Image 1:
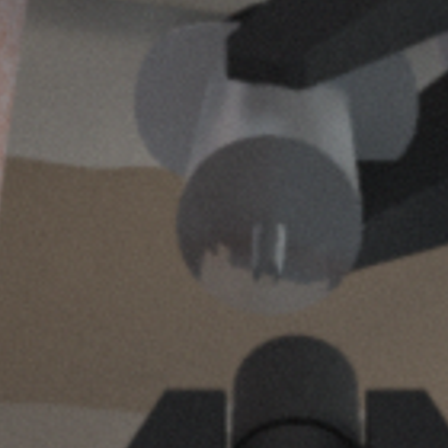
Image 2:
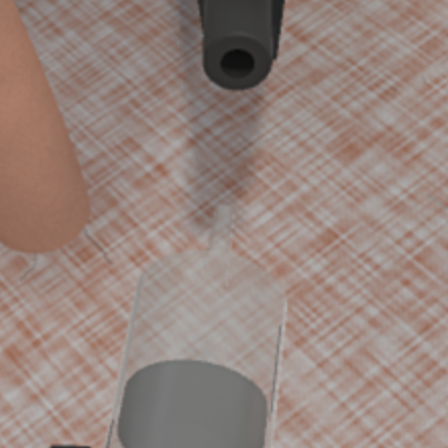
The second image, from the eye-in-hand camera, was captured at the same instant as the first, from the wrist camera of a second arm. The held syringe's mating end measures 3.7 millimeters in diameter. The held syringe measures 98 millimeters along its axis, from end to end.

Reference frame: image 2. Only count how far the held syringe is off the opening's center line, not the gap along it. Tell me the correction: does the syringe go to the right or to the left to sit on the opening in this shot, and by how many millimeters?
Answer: To the right, 2 millimeters
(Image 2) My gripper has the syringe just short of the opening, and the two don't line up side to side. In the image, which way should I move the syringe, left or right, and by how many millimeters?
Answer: Right, 2 mm
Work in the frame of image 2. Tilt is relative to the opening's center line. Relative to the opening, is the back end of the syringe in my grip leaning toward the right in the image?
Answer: No
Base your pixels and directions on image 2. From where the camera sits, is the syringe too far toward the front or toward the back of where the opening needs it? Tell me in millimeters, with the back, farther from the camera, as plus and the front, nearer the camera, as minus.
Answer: +3 mm
